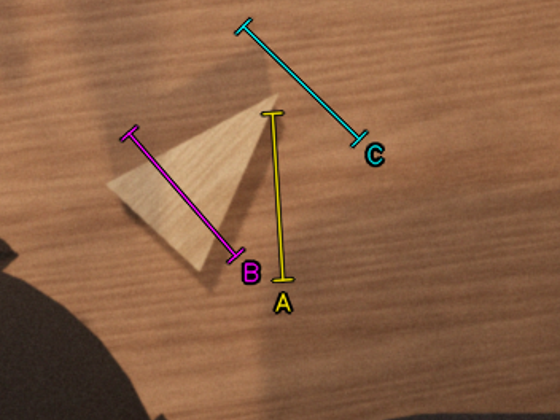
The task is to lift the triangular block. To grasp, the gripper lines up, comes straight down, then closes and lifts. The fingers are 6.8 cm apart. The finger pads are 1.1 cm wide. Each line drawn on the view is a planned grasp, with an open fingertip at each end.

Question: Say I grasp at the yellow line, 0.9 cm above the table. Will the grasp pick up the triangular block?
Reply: No.
